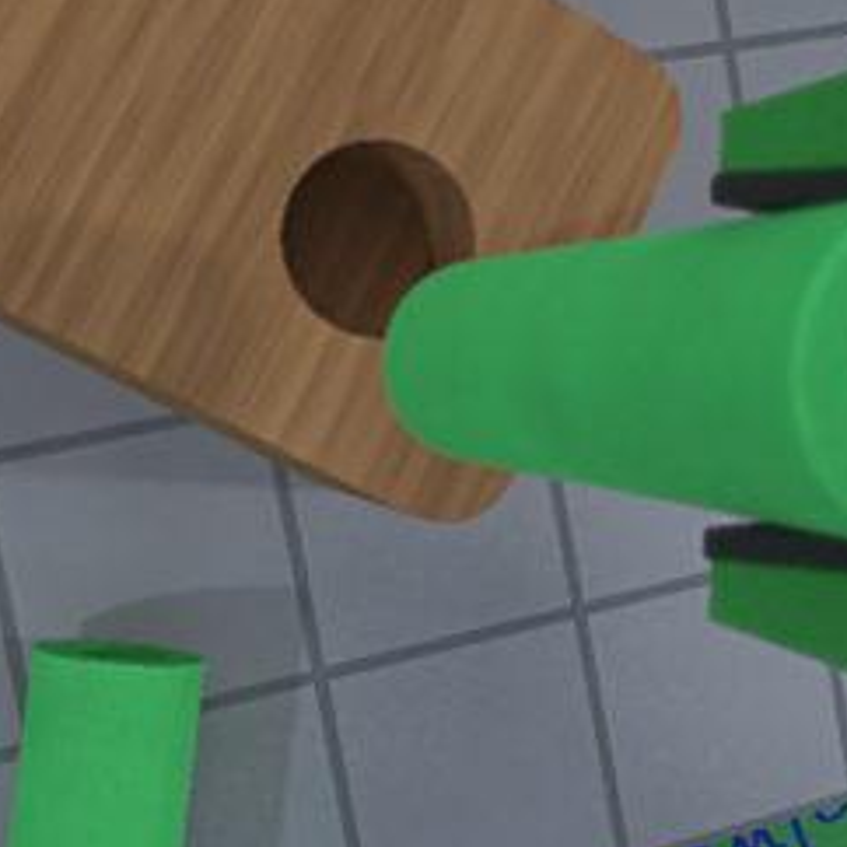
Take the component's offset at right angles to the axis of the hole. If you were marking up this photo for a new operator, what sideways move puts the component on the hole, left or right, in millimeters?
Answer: Left, 7.2 mm
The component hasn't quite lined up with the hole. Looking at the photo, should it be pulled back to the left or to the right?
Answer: It should be pulled back to the left.
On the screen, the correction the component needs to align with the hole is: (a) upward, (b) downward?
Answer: (a) upward
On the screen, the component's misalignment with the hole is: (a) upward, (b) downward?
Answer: (b) downward
